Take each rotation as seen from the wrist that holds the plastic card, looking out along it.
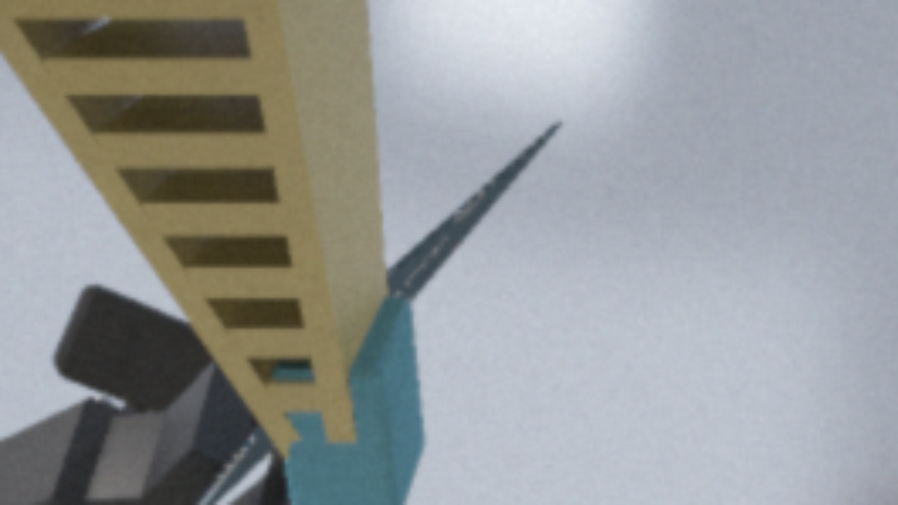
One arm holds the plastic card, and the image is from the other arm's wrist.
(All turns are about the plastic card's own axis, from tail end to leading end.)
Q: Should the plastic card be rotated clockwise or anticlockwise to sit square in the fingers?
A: Clockwise
